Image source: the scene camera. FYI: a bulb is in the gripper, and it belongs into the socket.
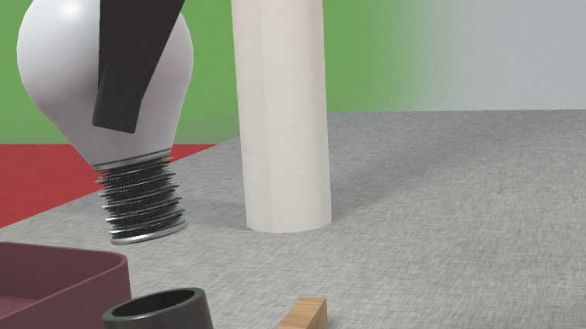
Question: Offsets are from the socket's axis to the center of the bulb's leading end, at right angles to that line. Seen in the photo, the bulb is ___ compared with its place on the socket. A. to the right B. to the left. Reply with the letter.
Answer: A
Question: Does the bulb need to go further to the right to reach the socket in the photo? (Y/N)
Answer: N
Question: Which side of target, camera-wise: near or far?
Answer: Far.
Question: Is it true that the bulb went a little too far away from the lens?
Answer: Yes
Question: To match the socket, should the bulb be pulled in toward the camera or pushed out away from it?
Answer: Pulled in
